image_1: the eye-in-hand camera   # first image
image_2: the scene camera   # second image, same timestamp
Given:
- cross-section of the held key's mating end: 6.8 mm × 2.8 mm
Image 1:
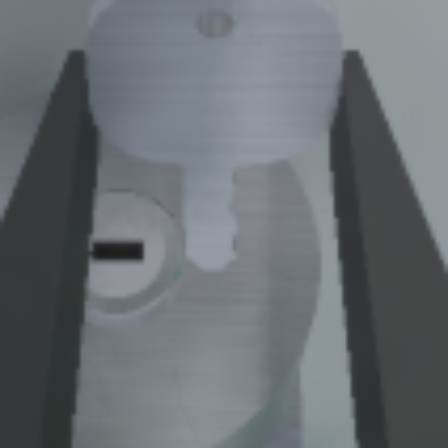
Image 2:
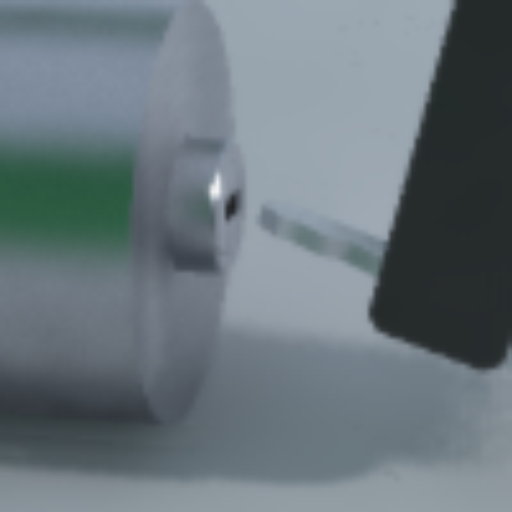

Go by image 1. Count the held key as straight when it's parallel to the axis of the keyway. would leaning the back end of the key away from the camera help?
no
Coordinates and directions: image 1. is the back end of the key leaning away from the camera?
yes
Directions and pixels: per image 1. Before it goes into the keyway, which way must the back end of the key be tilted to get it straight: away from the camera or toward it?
The back end must be tilted 19° toward the camera.
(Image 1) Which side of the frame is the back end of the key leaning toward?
Right
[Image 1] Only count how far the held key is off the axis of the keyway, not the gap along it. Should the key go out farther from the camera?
Yes
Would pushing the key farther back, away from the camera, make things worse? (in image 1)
No
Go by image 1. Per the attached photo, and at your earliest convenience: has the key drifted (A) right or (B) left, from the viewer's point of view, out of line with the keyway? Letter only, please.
A
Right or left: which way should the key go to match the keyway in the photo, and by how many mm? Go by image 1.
Left, 12 mm
